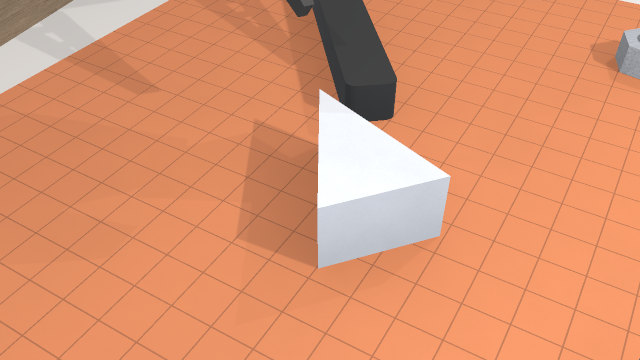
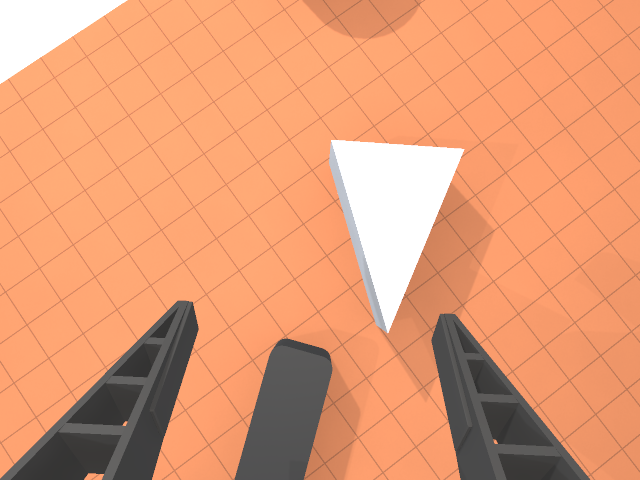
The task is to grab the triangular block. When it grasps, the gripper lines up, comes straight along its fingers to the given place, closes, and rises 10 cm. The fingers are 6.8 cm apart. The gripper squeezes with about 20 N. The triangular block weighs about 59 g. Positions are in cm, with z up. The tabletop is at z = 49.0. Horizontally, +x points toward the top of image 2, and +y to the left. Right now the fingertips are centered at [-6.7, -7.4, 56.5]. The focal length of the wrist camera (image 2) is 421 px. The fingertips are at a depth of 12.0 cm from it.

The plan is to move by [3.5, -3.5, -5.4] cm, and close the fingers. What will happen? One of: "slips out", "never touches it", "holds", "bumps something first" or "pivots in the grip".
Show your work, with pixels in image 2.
Open fingertips: [317, 219] and [479, 227]
Their height above the table: 2.1 cm
Way in: clear.
The fingers overlap it by 2.2 cm from their tips.
Width at the pads: 3.4 cm
Once gripped, the pads press on it about 20° from head-on.
Weight: about 59 g
Center of mass: [387, 212]
The pads can hold that.
Answer: holds
